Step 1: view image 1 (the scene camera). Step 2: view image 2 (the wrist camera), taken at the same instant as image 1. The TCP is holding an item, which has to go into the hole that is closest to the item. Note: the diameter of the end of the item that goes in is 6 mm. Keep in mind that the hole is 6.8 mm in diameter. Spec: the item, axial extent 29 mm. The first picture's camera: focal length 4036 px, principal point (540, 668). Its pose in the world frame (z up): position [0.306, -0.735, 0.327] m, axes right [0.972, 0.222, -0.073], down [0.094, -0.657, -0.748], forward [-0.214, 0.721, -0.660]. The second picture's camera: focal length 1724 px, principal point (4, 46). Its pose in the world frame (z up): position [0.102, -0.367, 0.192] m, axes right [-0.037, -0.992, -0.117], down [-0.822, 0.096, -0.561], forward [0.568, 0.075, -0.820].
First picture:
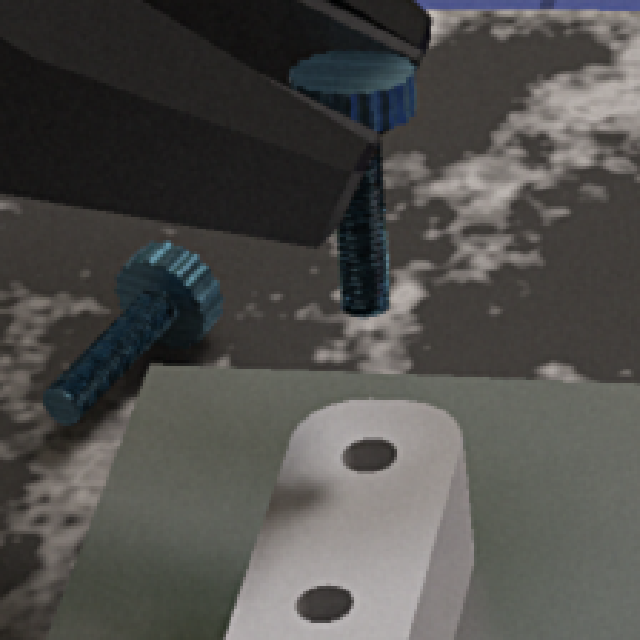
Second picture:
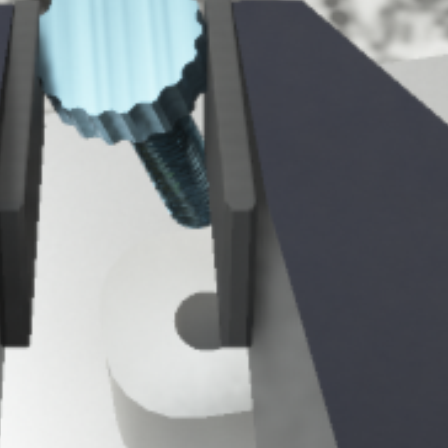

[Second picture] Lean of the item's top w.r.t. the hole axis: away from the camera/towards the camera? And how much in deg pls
Towards, 1.1 deg

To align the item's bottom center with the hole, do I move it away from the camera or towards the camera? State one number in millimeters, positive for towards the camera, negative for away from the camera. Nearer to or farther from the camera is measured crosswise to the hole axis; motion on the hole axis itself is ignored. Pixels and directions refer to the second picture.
2

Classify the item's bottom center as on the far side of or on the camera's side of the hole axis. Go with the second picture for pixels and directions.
Far side

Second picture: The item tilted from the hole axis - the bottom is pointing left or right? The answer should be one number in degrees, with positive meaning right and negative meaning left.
12.0

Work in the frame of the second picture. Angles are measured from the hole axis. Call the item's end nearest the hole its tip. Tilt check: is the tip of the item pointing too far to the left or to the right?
right
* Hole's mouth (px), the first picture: (369, 455)
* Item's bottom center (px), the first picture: (365, 308)
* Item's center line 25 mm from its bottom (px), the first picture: (354, 108)
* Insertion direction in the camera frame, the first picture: [0.07, 0.75, 0.66]
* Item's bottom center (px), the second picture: (198, 202)
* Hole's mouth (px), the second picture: (207, 320)
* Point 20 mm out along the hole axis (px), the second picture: (202, 229)
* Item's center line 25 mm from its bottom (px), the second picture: (128, 65)
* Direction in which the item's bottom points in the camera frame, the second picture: [0.32, 0.52, 0.79]
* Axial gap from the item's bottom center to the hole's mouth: 22 mm
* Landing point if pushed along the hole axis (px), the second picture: (204, 305)
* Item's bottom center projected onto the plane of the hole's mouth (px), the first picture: (384, 456)
